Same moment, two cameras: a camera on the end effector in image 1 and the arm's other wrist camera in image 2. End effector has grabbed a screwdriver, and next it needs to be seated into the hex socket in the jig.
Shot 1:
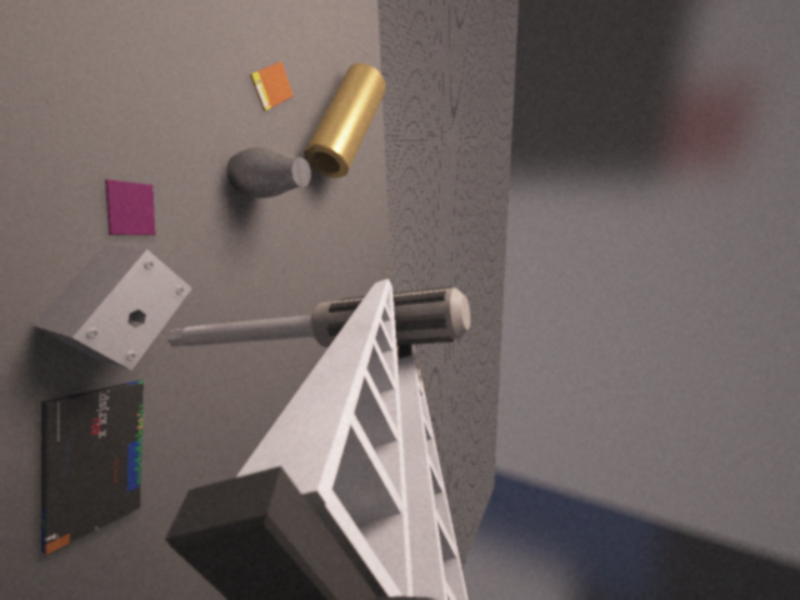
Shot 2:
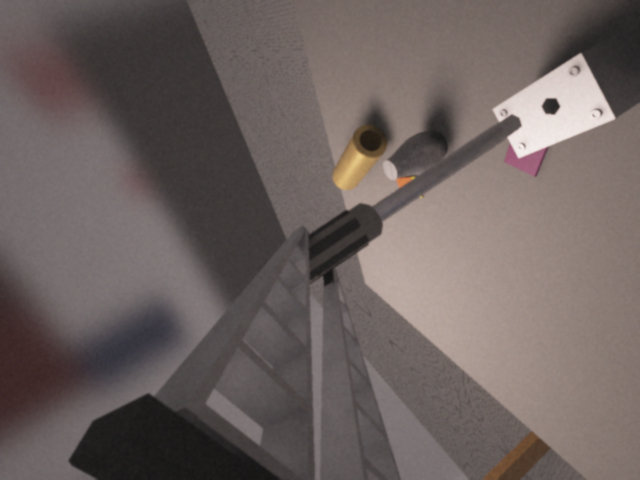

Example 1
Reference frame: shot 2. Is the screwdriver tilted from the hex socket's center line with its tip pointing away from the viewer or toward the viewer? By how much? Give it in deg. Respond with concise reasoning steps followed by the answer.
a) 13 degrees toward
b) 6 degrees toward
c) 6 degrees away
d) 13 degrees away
If it were straight, the screwdriver would be seen about 40° from end-on
It's seen about 53° from end-on
Its tail end leans 53 - 40 = 13° away from the viewer, so its tip points toward the viewer
Final answer: a

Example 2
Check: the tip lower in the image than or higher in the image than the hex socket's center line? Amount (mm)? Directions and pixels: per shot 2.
higher, 2.3 mm

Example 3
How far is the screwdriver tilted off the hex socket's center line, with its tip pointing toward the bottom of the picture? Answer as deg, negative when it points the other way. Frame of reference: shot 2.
-3

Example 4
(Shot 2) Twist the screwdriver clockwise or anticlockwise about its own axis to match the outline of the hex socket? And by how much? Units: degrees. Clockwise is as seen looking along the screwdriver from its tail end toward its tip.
anticlockwise, 19 degrees

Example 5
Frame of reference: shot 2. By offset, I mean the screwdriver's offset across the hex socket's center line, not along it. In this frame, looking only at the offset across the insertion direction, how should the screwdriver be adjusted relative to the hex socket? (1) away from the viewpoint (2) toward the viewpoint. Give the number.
1

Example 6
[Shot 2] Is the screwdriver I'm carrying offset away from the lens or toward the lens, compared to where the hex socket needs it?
It's offset toward the lens.

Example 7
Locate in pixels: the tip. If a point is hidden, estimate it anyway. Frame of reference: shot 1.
(174, 338)

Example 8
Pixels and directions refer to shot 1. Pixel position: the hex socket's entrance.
(137, 318)

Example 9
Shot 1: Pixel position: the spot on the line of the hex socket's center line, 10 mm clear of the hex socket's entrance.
(149, 321)

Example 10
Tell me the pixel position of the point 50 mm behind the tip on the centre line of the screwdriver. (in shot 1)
(257, 330)

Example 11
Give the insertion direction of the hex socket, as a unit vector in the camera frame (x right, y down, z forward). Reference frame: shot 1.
[-0.89, -0.12, 0.44]

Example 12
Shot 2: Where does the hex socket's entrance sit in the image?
(550, 106)

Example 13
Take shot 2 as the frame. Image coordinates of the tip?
(515, 121)

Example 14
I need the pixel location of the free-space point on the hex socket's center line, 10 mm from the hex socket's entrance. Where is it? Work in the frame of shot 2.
(537, 113)

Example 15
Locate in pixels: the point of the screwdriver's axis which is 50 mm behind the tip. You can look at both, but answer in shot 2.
(429, 179)

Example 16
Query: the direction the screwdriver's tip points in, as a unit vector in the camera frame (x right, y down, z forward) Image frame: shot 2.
[0.83, -0.55, 0.04]

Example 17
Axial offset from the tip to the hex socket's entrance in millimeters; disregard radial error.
30.4 mm

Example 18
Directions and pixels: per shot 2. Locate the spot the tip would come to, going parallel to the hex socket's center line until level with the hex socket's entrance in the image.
(556, 97)

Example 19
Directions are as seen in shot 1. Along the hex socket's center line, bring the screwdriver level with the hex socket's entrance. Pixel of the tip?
(135, 328)

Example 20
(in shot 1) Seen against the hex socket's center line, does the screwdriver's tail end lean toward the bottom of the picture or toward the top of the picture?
up

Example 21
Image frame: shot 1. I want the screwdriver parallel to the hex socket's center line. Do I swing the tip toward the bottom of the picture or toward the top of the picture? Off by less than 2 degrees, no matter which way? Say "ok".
up

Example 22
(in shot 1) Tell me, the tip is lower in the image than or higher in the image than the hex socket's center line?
lower
